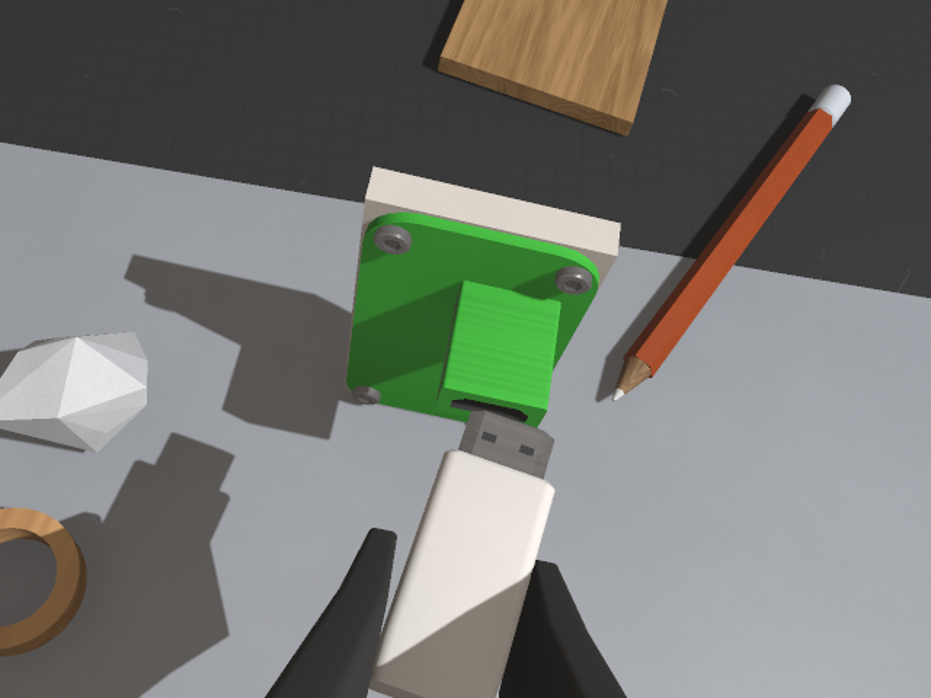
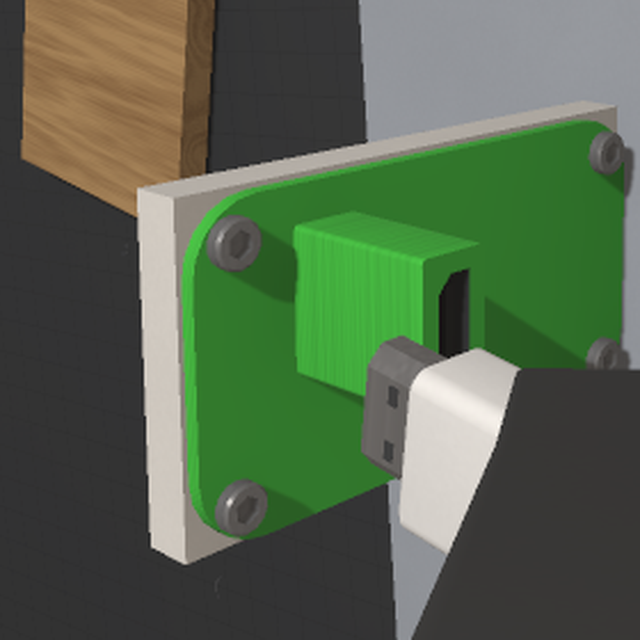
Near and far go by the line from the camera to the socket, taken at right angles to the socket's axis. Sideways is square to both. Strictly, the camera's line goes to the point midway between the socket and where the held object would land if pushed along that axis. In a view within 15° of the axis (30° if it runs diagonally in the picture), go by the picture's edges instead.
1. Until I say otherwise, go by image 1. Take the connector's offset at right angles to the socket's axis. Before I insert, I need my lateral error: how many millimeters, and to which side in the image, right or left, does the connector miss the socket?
4.3 mm, right
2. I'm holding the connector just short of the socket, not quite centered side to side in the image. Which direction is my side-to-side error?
Rightward.
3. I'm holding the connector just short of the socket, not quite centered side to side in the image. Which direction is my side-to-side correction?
Leftward.
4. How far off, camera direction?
22.9 mm too close to the camera.
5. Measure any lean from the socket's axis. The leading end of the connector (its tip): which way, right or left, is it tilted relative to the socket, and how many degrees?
Right, 8°
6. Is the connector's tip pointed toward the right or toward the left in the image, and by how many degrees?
Toward the right, 8°
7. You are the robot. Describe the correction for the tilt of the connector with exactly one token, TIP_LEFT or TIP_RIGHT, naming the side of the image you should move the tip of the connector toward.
TIP_LEFT
